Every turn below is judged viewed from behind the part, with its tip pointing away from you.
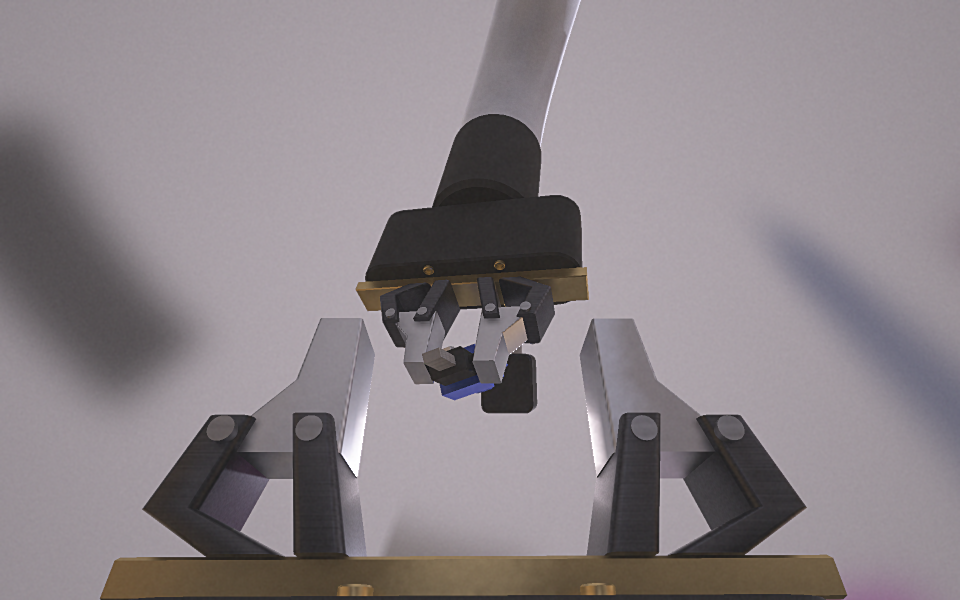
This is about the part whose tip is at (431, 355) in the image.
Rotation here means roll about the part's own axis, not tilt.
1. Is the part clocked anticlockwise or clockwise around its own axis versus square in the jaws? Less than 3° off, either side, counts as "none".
clockwise

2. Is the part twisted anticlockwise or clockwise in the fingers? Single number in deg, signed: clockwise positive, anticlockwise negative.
+17.0
